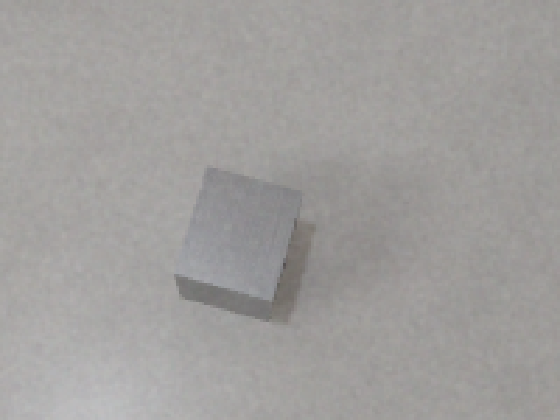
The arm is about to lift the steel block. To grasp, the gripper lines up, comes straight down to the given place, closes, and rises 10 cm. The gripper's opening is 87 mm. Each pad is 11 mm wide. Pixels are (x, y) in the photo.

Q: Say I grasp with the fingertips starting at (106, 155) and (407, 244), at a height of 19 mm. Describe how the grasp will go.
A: It's held firmly, and lifts cleanly.
